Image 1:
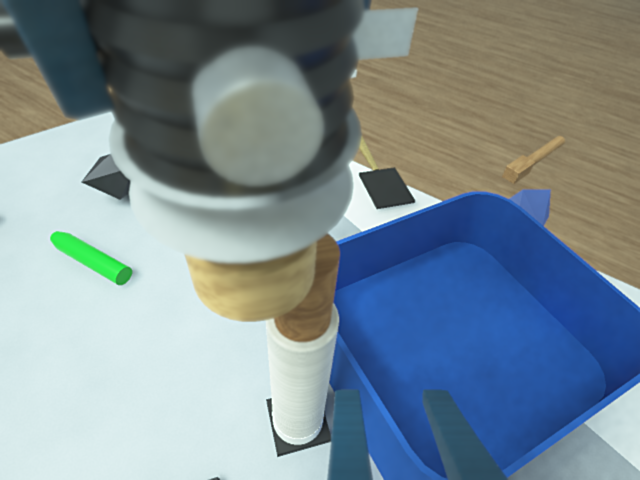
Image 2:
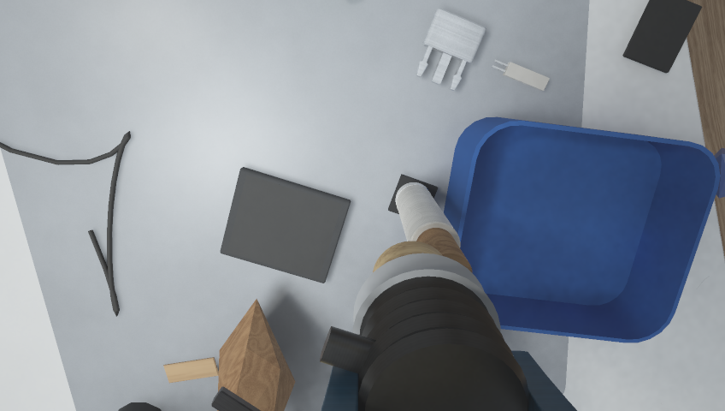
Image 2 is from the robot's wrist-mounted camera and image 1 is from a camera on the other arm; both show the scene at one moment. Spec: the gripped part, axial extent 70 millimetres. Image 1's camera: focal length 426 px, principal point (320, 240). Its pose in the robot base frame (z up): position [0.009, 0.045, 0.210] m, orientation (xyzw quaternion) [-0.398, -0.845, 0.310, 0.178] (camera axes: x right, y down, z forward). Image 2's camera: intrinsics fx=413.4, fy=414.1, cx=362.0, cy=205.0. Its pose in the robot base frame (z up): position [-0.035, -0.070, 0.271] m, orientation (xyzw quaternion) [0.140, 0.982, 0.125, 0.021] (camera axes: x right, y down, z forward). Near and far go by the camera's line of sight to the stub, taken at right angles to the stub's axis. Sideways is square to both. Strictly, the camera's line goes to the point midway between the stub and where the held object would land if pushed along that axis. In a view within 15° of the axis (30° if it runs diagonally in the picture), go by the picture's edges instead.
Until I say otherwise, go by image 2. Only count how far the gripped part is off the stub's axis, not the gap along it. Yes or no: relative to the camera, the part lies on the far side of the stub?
No
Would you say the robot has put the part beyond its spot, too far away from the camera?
No
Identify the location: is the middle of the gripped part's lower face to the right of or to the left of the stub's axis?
left
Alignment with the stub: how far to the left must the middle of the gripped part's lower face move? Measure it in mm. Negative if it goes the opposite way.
-14
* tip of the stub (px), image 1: (305, 251)
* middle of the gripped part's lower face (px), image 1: (254, 270)
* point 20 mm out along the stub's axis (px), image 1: (307, 193)
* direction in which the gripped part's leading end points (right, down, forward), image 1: [-0.05, 0.67, 0.74]
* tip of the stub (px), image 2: (448, 275)
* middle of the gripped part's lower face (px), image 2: (410, 277)
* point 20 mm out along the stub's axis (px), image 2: (460, 300)
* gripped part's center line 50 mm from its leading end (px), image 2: (431, 358)
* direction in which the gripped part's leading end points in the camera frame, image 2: [0.01, -0.25, 0.97]
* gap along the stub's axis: 2 mm
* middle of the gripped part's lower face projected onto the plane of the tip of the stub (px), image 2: (410, 274)
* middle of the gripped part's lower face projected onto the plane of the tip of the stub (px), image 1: (254, 275)
